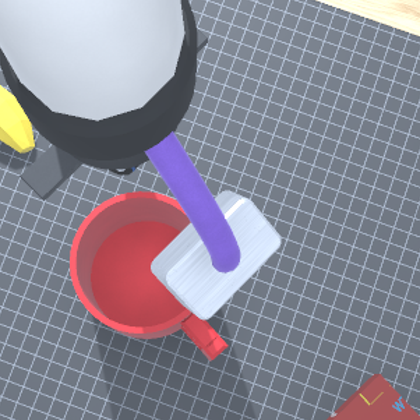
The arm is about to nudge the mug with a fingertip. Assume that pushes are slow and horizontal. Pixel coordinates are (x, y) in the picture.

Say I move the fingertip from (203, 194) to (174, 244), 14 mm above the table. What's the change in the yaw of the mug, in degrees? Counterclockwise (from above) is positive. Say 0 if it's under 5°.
0

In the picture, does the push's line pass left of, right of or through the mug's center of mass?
Through it

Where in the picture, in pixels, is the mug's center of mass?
(151, 278)

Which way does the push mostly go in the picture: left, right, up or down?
down
